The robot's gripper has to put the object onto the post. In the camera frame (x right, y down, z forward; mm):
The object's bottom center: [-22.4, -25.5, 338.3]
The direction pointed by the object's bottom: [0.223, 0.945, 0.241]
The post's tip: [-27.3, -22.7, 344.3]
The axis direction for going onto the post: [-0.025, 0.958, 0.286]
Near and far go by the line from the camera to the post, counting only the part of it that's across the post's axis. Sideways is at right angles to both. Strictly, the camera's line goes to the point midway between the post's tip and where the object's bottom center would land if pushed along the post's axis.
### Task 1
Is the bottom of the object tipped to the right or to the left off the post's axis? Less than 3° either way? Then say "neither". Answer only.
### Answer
right

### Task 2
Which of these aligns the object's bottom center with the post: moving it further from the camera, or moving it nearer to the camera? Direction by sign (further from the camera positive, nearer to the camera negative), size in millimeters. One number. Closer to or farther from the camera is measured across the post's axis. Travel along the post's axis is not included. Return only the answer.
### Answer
5.2

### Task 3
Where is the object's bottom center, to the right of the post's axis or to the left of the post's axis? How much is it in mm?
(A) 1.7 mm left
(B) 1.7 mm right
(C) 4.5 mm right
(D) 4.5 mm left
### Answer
C
